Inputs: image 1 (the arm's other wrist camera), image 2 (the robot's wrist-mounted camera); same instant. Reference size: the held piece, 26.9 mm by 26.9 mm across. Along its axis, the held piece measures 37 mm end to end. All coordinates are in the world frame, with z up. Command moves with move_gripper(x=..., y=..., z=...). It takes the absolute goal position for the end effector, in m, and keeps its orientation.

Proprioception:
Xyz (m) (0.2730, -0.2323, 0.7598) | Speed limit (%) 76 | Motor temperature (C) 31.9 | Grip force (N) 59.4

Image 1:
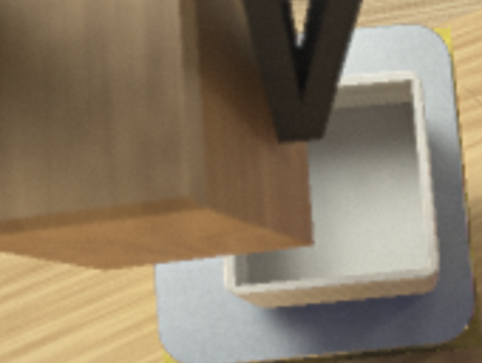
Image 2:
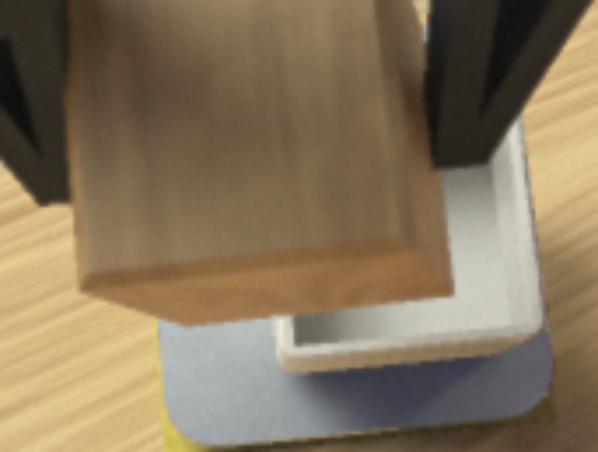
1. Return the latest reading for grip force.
59.4 N

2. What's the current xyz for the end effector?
(0.2730, -0.2323, 0.7598)

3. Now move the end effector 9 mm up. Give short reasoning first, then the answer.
Now at (0.2730, -0.2323, 0.7598)
Move by (0.0000, 0.0000, 0.0090)
x: 0.2730 + 0.0000 = 0.2730
y: -0.2323 + 0.0000 = -0.2323
z: 0.7598 + 0.0090 = 0.7688
Answer: move_gripper(x=0.2730, y=-0.2323, z=0.7688)
